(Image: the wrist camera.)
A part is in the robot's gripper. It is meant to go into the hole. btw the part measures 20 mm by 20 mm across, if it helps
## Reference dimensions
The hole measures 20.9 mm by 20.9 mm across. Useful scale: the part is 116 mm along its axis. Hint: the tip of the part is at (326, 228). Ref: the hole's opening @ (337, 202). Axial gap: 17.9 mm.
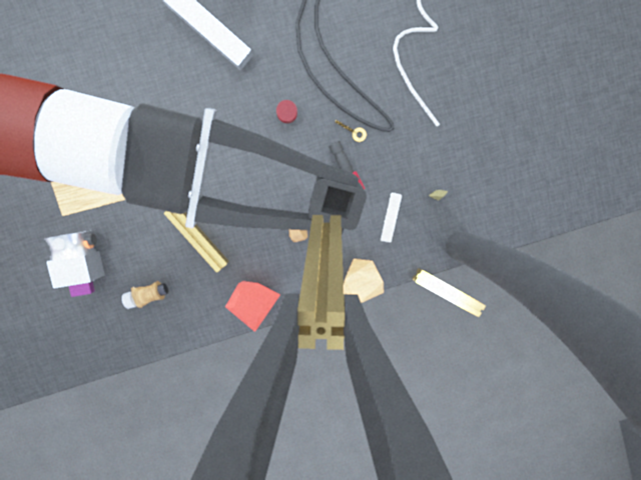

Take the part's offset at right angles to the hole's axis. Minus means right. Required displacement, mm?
-8 mm
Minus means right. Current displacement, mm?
8 mm
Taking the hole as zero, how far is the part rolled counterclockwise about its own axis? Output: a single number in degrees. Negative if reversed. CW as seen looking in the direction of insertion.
15.3
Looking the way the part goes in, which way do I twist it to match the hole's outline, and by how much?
Clockwise, 15.3°
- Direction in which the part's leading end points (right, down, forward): [0.06, -0.40, 0.92]
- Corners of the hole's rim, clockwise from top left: (328, 185), (355, 192), (347, 218), (320, 211)
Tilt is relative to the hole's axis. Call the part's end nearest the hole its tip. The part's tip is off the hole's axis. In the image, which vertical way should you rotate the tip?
Down
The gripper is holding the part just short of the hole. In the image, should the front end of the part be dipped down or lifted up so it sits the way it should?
down
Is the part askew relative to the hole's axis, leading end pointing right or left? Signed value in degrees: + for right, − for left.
1.9
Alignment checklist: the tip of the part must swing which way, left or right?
left
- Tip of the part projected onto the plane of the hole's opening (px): (326, 221)
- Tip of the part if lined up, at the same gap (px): (338, 208)
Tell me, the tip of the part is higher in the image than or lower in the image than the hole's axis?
Lower
